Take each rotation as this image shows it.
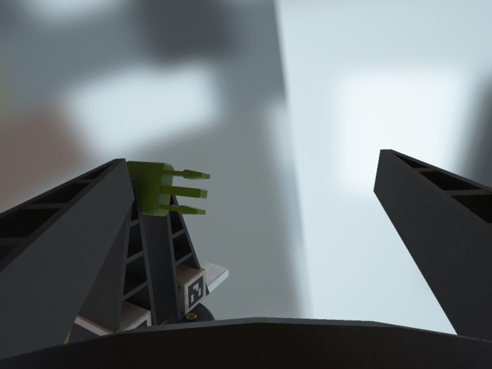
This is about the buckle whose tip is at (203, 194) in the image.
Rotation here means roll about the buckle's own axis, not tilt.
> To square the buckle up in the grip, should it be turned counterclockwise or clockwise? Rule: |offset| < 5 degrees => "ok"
Counterclockwise
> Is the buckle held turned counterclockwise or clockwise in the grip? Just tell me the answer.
Clockwise
